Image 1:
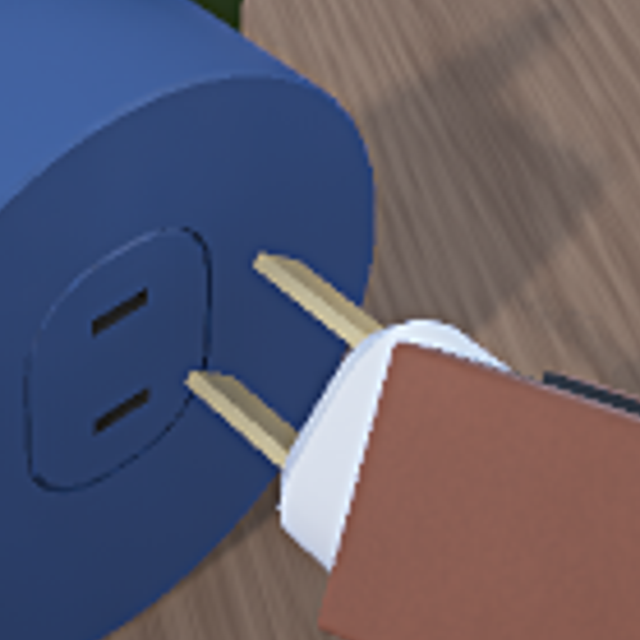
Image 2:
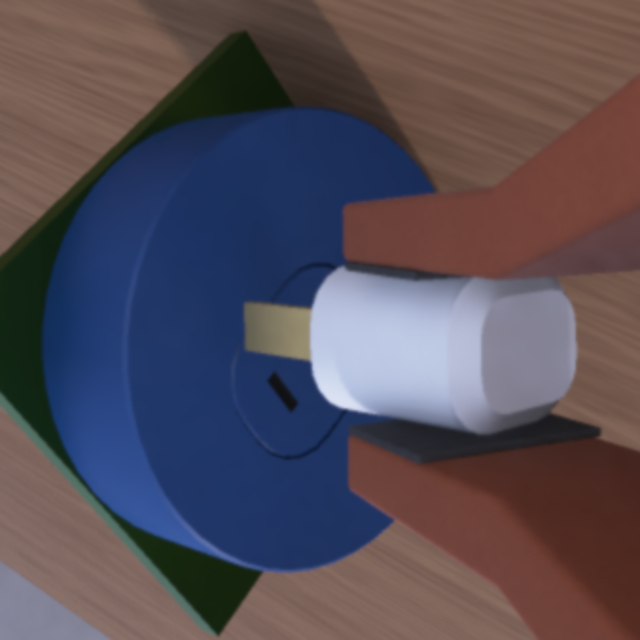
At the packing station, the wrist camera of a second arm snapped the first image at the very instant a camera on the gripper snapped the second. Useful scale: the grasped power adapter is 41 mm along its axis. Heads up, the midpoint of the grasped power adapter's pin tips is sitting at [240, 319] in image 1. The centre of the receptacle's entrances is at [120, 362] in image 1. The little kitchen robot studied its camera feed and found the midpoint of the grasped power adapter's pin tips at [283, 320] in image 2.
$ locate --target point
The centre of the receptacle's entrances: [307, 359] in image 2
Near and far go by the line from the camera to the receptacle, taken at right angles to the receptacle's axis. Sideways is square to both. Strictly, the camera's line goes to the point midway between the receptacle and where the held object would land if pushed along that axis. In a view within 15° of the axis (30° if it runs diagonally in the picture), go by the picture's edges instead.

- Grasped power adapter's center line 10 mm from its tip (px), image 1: [313, 381]
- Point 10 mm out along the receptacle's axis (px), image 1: [193, 423]
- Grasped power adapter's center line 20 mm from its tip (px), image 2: [389, 333]
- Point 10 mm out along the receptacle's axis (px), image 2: [355, 365]
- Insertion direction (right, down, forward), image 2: [-0.68, 0.05, 0.74]
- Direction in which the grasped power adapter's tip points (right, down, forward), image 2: [-0.69, 0.02, 0.72]
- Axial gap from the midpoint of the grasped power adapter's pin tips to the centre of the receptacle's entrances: 4.8 mm
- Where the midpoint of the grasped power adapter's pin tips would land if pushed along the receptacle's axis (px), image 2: [261, 318]
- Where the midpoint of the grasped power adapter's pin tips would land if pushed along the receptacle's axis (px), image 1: [205, 292]

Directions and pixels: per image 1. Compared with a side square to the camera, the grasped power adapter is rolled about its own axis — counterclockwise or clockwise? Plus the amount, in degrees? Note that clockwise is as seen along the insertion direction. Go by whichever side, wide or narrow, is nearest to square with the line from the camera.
16 degrees counterclockwise

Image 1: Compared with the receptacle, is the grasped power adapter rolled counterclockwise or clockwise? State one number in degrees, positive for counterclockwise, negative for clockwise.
-39

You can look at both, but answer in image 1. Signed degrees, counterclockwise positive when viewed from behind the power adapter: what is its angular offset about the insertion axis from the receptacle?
-39

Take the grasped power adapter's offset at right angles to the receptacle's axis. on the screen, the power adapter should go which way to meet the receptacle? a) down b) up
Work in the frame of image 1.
a

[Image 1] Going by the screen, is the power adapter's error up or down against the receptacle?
The error is up on the screen.

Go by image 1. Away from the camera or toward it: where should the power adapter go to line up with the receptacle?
Toward it

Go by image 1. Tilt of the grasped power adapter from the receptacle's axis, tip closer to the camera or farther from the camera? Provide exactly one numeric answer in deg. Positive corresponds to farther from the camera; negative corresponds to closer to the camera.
1

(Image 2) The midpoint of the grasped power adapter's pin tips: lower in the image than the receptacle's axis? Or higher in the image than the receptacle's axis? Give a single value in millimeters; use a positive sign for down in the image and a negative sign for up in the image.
-5.0

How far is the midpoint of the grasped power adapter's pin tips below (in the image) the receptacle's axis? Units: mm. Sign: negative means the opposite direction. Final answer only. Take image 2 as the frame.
-5.0
